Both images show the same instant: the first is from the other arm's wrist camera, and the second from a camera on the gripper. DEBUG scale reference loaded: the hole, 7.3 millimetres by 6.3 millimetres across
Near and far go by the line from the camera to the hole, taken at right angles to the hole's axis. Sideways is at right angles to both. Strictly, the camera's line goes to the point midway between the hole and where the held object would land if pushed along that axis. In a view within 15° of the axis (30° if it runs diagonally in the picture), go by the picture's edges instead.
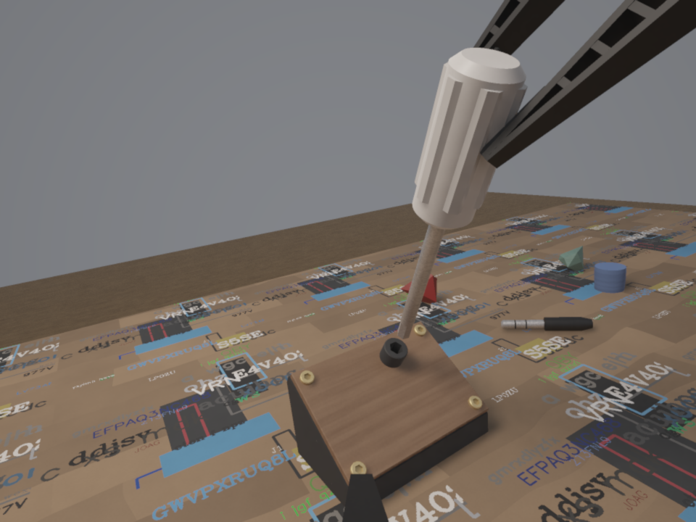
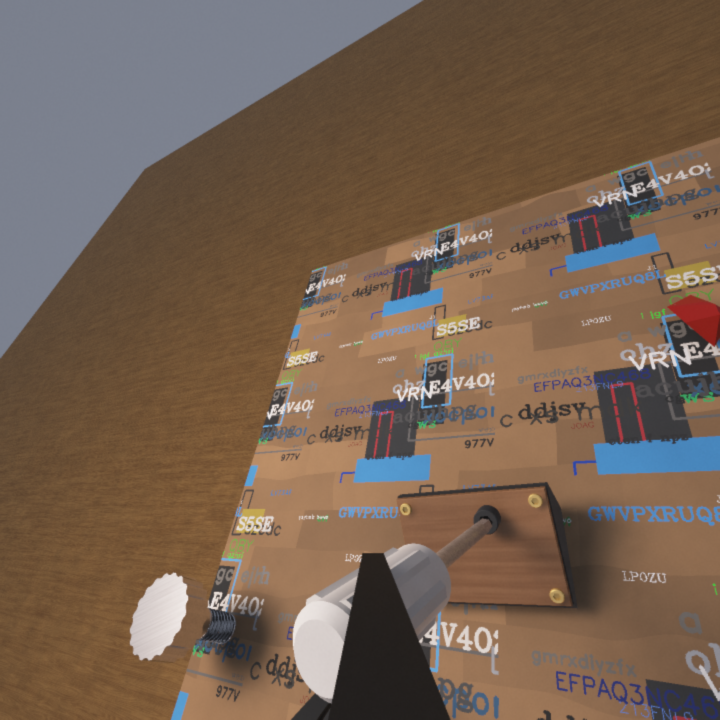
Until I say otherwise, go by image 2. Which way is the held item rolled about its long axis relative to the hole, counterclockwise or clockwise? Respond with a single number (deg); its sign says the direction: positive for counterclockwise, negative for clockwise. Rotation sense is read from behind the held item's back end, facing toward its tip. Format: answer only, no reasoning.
-11.6

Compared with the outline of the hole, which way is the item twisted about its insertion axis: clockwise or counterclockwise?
It's twisted clockwise.

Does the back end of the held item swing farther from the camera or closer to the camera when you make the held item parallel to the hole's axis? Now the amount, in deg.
1.5° farther

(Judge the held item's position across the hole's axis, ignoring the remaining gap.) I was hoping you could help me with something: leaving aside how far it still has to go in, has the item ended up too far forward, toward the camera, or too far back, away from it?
forward

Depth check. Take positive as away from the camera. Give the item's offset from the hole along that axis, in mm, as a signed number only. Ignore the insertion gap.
-2.6

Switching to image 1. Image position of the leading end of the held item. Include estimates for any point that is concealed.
(403, 334)

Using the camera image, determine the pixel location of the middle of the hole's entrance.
(396, 347)

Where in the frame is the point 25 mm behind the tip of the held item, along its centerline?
(413, 300)

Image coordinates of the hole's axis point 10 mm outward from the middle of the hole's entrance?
(402, 336)

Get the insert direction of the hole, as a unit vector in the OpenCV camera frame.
[-0.23, 0.68, 0.69]

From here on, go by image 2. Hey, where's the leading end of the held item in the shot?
(485, 524)

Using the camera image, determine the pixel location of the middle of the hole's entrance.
(485, 522)

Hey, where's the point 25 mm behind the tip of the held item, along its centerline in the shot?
(468, 538)

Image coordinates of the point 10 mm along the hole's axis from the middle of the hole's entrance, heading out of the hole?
(481, 529)

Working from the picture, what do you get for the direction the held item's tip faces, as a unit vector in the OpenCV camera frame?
[0.54, 0.07, 0.84]

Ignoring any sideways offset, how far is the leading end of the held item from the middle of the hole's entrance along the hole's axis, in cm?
0.82 cm

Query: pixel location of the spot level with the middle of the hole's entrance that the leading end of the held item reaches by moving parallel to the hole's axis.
(489, 519)

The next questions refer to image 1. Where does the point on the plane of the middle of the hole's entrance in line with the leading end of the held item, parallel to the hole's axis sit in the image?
(398, 343)
